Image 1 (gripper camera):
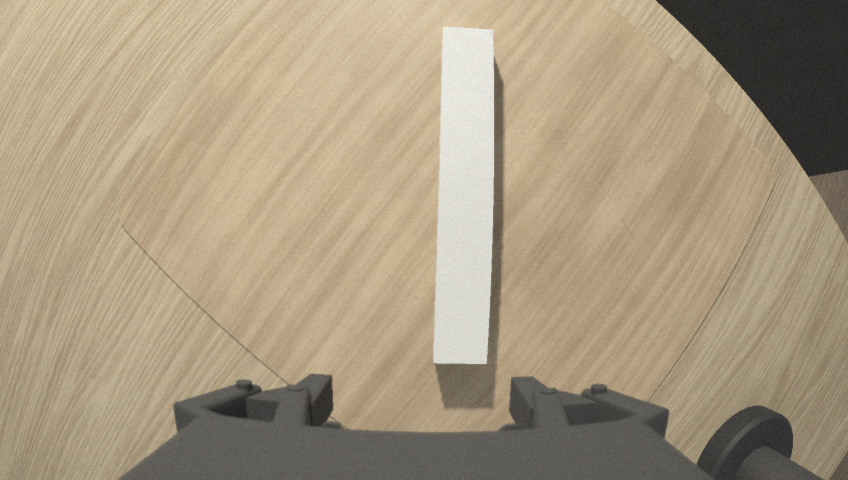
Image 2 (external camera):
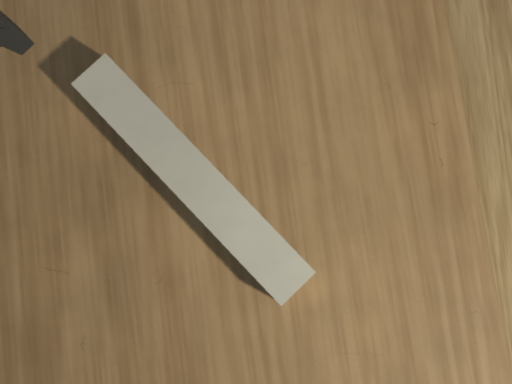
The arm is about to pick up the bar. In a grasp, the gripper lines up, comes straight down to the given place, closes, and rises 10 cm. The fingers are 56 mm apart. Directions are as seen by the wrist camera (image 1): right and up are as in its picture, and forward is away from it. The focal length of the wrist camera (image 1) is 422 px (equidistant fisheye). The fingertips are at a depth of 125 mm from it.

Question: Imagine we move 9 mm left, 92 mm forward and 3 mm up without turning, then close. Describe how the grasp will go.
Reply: A finger hits the bar on the way in.
